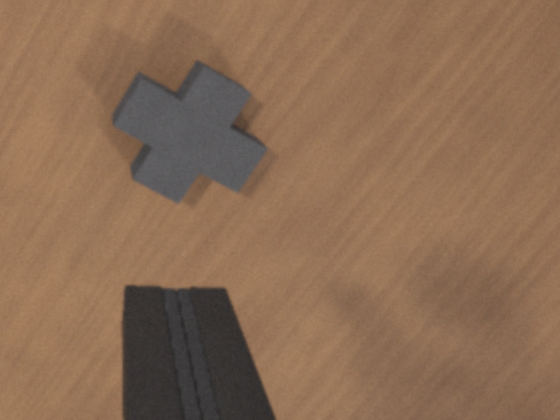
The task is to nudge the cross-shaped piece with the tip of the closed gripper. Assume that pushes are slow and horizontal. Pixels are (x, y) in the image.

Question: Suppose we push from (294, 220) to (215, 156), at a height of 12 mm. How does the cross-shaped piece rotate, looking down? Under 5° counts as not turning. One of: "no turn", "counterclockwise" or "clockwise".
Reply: no turn
